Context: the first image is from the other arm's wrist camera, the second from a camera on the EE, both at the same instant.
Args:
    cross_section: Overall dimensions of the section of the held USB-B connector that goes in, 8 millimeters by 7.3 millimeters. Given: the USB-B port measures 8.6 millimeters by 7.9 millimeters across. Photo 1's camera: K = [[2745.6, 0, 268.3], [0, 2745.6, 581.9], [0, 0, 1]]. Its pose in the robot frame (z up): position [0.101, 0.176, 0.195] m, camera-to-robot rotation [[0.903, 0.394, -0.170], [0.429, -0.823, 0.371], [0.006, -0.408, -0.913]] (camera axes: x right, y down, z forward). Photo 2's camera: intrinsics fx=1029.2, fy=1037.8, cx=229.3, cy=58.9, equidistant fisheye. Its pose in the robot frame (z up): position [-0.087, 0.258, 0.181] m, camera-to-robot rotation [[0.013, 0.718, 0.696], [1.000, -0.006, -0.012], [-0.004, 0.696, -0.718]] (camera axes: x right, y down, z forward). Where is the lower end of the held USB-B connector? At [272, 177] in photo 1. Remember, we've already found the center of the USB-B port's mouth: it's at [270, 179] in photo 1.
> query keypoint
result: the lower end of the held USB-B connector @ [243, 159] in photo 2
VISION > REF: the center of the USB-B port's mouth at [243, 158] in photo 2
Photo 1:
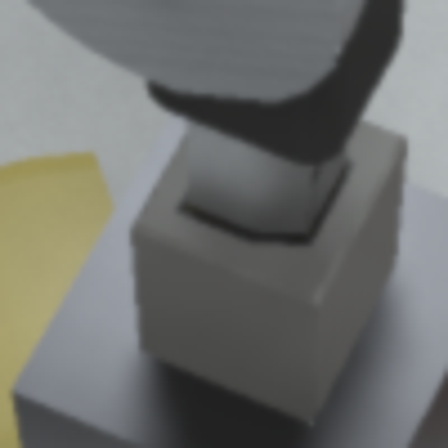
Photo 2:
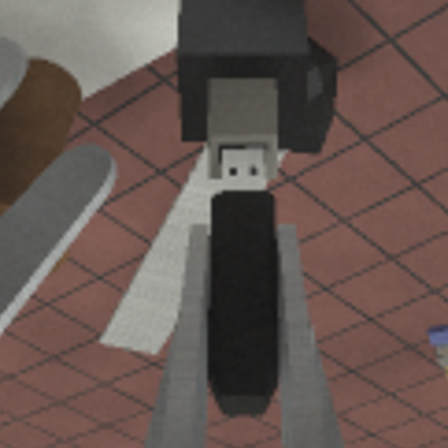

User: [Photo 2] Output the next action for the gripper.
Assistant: It's lined up and straight, so slide it straight in.
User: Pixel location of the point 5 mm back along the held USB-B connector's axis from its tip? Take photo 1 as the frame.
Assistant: [272, 132]
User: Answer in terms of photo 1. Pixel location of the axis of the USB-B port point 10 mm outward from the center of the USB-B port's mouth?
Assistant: [271, 85]
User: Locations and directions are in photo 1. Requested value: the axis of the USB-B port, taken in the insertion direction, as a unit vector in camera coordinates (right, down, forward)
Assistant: [-0.01, 0.41, 0.91]
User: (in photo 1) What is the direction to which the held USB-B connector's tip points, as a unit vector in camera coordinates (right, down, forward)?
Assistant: [-0.01, 0.40, 0.92]
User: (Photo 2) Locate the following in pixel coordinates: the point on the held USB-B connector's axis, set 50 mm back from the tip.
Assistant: [243, 396]
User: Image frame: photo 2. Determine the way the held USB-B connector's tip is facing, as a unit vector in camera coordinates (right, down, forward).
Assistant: [0.01, -0.70, 0.71]
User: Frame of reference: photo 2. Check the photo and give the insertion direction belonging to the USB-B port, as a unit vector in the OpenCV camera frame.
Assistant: [0.00, -0.70, 0.72]
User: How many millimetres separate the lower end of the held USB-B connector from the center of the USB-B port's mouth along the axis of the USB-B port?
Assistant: 0.2 mm
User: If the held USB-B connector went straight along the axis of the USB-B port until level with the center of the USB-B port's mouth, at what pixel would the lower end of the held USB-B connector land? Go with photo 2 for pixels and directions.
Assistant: [243, 159]
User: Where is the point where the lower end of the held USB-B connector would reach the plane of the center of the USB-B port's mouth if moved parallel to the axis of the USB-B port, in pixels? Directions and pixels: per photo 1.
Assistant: [272, 179]
